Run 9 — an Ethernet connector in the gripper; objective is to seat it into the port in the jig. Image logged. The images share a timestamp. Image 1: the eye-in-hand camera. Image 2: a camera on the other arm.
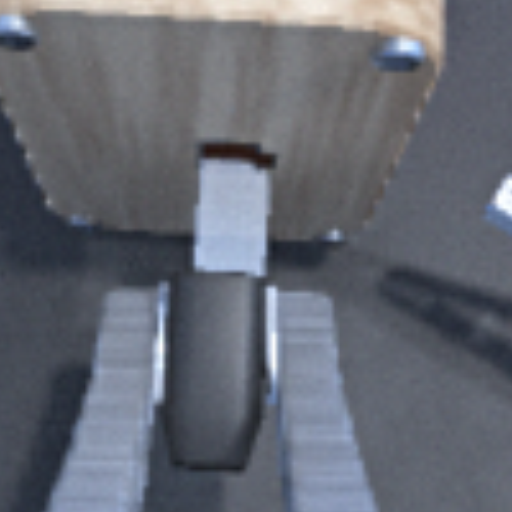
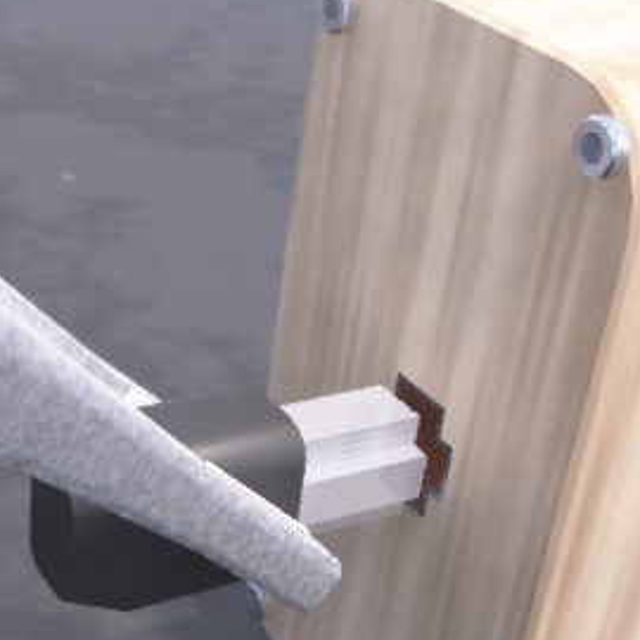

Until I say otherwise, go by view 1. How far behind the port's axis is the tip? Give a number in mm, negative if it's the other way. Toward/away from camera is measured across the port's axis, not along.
0.0
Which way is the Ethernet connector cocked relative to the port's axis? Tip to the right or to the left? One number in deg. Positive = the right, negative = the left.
0
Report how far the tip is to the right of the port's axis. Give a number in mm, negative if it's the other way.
-0.1
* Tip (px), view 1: (227, 173)
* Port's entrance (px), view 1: (229, 157)
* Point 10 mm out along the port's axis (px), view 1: (224, 231)
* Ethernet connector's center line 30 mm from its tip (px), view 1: (212, 400)
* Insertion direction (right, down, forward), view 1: [0.06, -0.98, 0.19]
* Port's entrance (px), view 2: (411, 445)
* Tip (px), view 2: (393, 448)
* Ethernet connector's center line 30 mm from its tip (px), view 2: (132, 509)
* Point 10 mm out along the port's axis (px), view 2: (330, 464)
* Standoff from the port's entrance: 2.2 mm
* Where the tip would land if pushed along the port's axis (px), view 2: (410, 444)
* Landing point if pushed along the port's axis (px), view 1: (228, 157)
